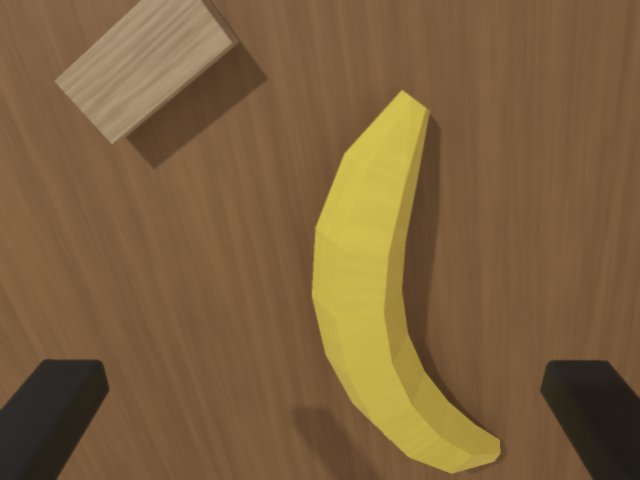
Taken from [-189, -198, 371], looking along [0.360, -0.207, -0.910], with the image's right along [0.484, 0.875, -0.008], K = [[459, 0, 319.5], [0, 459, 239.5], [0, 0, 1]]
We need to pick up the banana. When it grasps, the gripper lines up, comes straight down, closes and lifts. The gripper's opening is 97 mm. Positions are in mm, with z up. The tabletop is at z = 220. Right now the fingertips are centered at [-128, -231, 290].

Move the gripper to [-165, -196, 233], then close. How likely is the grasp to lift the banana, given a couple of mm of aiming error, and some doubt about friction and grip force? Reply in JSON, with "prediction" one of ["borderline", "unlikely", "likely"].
{"prediction": "unlikely"}
